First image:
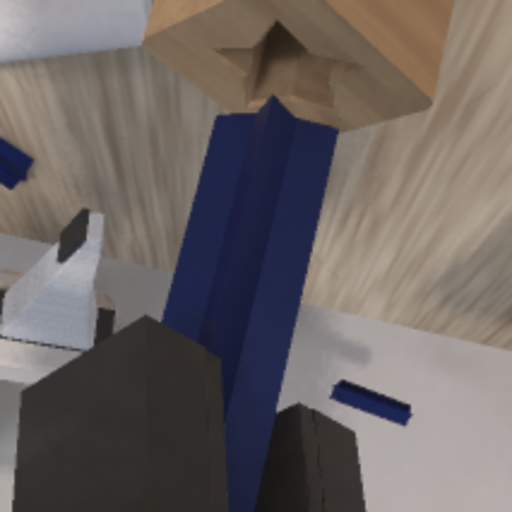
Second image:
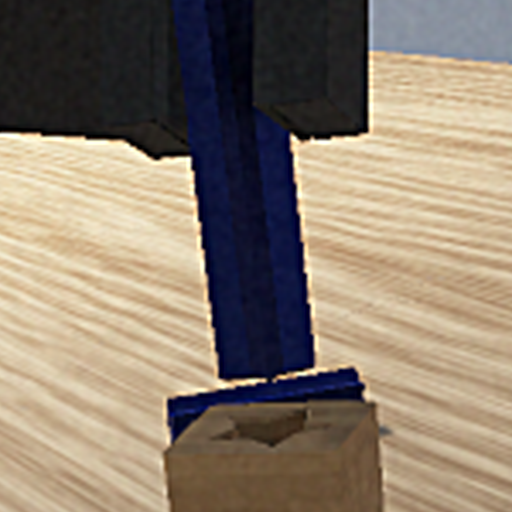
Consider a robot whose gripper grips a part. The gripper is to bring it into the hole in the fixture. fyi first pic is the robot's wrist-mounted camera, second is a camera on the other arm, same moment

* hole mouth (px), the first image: [285, 74]
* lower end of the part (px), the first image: [279, 129]
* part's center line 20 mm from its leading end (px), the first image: [225, 352]
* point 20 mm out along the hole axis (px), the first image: [231, 293]
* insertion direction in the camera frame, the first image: [0.24, -0.95, 0.19]
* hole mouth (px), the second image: [271, 427]
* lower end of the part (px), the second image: [268, 373]
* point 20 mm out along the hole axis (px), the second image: [252, 236]
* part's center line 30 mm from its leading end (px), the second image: [232, 74]
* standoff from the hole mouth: 5.5 mm
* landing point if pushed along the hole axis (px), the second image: [273, 424]
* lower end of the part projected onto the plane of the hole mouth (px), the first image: [293, 71]

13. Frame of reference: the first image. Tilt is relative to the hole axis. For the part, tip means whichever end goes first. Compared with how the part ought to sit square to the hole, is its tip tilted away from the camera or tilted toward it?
Away from the camera

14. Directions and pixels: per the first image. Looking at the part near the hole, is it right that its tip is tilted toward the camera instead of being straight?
No

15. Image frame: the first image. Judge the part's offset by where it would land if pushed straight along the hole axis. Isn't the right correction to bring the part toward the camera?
No

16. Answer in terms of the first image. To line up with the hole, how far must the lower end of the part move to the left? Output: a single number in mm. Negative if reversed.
0.6

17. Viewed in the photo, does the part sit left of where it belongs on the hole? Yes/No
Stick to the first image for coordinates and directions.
No

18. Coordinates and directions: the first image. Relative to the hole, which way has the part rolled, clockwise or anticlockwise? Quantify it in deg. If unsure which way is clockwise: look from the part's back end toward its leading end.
clockwise, 1 degree
